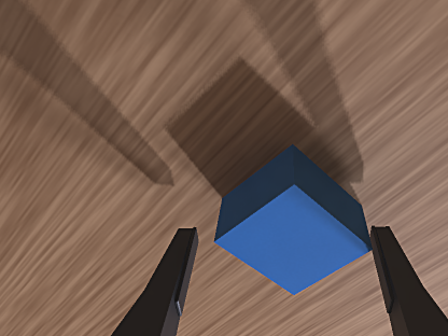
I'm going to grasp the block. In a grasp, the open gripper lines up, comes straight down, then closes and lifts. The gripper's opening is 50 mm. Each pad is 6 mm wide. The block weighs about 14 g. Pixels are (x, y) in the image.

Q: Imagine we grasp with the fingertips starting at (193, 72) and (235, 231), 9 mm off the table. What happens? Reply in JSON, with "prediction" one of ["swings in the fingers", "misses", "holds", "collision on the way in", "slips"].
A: {"prediction": "collision on the way in"}
